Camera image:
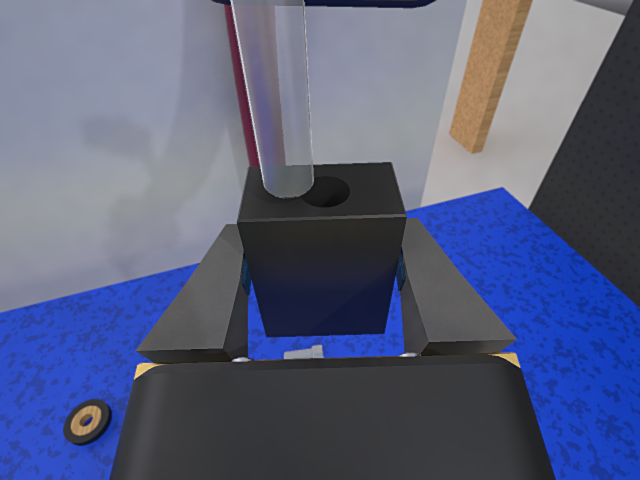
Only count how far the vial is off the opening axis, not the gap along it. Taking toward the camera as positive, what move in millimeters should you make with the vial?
-1.0 mm

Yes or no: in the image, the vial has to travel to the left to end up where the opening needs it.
No

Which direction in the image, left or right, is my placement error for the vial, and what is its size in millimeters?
Left, 9.8 mm
